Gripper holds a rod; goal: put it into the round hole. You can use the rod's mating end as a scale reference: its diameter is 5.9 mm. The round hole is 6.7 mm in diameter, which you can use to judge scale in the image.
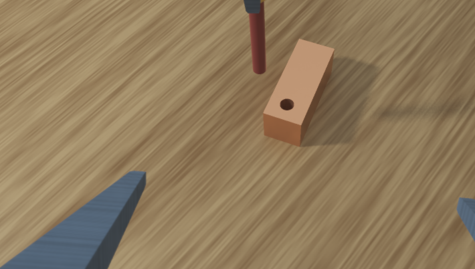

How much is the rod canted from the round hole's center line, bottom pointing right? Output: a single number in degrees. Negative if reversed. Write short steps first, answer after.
Bottom at (259, 68)
30 mm back along its center line: (256, 19)
If it were straight, that would be at (257, 18)
The difference has a component of 0.1 px left
At about 2.65 px/mm, that's 0.1 / 2.65 = 0.0 mm
Its upper end leans asin(0.0 / 30) = 0° that way
So: 0
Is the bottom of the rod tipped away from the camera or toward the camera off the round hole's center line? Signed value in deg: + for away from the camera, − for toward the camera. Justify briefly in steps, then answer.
If it were straight, the rod would be seen about 39° from end-on
It's seen about 38° from end-on
Its upper end leans 39 - 38 = 1° toward the camera, so its bottom points away from the camera
So: +1
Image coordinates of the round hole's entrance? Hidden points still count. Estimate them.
(287, 104)
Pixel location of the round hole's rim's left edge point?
(279, 104)
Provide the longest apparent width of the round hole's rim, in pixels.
14 px
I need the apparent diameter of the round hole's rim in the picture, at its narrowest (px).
12 px
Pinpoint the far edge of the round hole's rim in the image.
(286, 98)
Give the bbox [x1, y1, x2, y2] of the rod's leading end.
[252, 63, 266, 74]
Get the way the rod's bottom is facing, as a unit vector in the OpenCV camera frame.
[0.02, 0.50, 0.86]
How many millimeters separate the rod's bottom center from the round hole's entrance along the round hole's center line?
25.5 mm
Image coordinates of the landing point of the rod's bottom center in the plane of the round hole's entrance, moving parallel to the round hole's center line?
(261, 103)
